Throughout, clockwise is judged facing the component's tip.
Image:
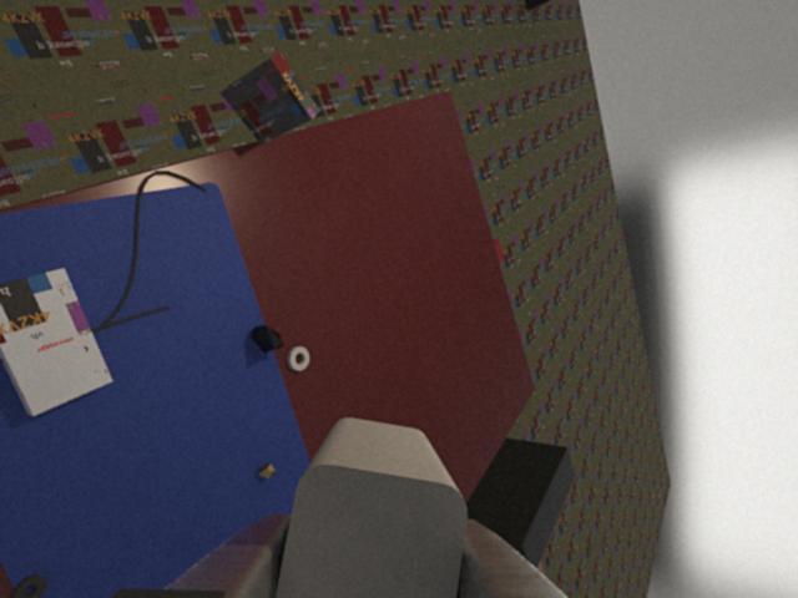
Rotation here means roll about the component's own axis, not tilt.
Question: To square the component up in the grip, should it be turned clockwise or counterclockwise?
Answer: Clockwise
